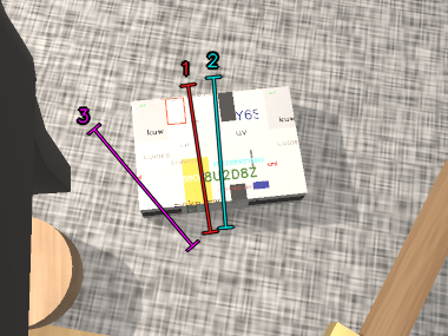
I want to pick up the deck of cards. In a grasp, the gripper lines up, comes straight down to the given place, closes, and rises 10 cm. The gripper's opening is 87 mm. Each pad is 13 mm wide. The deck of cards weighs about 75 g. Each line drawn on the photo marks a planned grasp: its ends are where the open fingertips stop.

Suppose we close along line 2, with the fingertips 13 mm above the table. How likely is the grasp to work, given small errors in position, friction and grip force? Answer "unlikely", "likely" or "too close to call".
likely
